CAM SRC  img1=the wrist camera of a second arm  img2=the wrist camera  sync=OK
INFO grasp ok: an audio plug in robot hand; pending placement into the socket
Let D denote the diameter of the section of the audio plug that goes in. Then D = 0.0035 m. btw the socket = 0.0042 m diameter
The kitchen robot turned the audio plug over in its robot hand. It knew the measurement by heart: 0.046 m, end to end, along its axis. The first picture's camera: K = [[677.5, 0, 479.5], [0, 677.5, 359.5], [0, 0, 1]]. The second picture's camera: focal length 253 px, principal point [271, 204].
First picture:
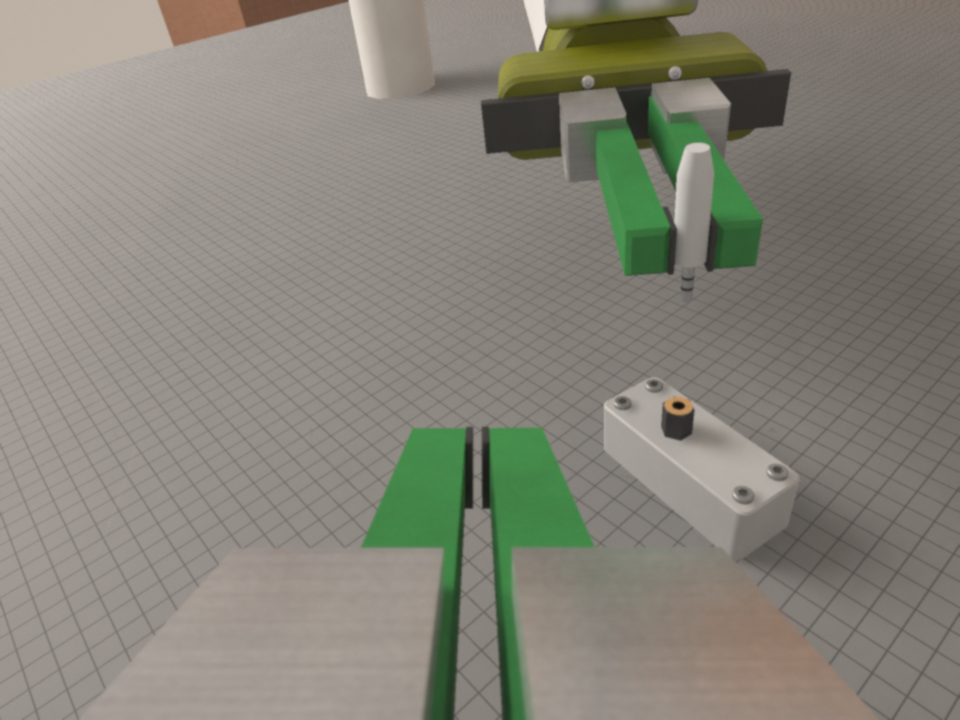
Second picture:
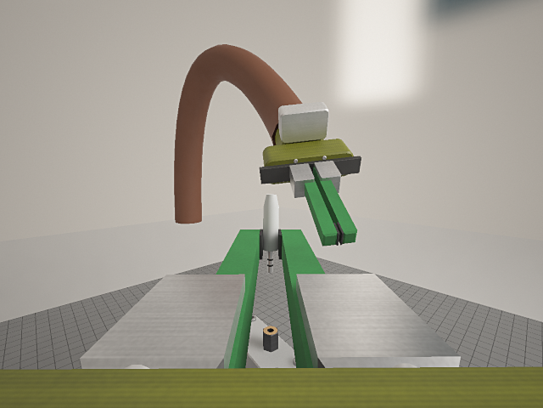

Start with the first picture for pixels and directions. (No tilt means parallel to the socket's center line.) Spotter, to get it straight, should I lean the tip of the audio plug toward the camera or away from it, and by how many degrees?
Toward the camera, 2°
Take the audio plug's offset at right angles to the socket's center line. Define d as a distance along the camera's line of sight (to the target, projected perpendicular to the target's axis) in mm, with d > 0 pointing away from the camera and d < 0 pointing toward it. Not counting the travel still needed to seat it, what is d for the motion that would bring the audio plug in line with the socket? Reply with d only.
-3.0
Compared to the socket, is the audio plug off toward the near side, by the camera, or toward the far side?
Toward the far side, 3.0 mm.
